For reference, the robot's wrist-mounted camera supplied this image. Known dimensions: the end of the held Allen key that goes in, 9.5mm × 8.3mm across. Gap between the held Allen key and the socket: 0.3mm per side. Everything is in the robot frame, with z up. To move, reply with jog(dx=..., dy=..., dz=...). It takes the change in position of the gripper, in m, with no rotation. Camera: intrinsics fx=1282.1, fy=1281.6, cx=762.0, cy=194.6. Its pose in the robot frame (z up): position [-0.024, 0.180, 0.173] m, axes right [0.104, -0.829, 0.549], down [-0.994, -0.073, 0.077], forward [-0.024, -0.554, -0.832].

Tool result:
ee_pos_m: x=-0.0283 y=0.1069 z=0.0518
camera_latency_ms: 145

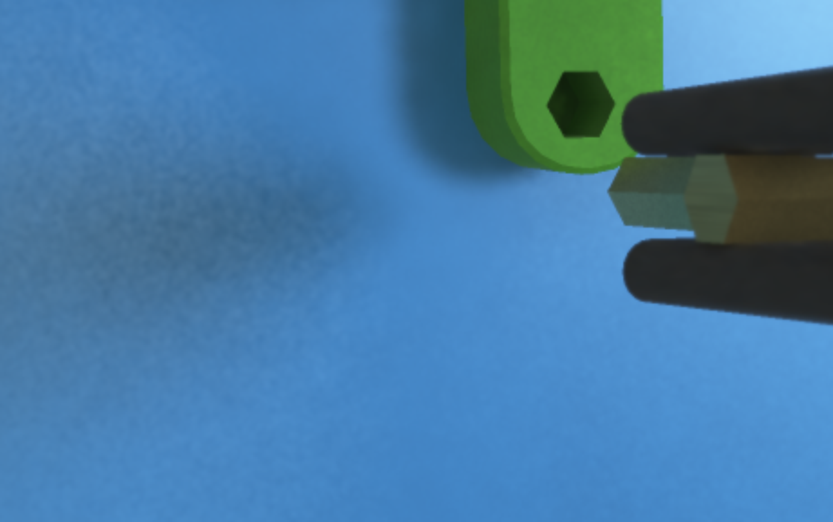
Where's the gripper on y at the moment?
0.1069

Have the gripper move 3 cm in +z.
jog(dx=0.0000, dy=0.0000, dz=0.0300)
